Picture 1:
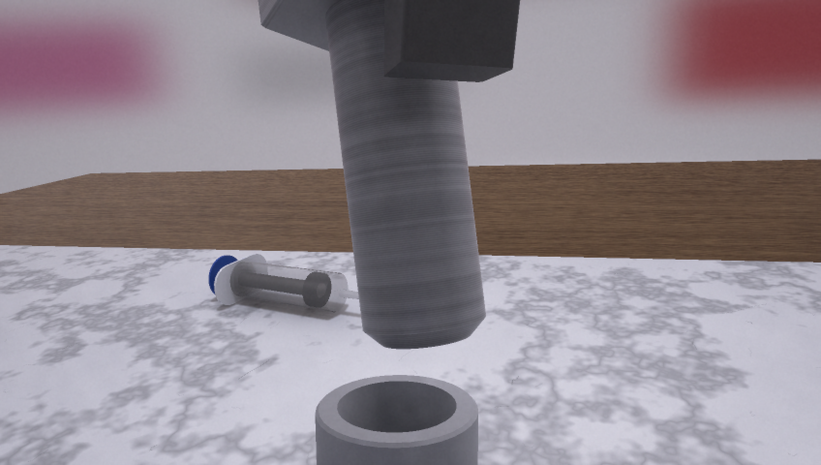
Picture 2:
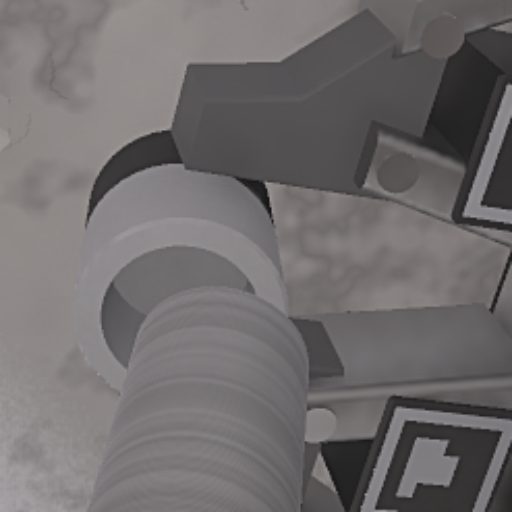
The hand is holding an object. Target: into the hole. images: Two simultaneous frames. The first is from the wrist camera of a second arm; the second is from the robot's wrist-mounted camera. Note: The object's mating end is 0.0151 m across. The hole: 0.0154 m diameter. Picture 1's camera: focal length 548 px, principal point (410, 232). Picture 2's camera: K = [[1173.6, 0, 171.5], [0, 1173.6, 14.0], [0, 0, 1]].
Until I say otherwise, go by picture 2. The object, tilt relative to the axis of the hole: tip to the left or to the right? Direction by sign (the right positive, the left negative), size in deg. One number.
+8.5
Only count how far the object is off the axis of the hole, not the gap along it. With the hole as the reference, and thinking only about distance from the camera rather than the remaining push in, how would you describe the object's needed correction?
Further from the camera
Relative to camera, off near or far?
Near
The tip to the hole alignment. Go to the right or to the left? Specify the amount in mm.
left, 3.8 mm
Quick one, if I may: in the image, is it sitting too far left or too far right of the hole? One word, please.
right
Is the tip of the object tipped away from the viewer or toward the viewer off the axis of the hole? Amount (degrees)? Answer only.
toward, 4.4 degrees
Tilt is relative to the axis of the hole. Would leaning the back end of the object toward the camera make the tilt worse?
No
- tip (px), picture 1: (426, 338)
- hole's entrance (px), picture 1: (397, 404)
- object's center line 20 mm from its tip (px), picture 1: (406, 175)
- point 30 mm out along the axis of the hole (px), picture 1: (395, 170)
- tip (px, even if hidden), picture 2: (223, 347)
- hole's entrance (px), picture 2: (180, 318)
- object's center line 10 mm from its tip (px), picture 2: (210, 424)
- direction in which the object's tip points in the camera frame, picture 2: [0.15, -0.36, 0.92]
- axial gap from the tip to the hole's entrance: 9.6 mm
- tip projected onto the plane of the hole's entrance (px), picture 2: (219, 291)
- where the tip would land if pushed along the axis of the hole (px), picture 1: (426, 413)
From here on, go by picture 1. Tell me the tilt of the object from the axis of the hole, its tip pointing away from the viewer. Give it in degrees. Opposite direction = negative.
-7.0
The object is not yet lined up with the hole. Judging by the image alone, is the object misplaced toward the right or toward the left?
Toward the right
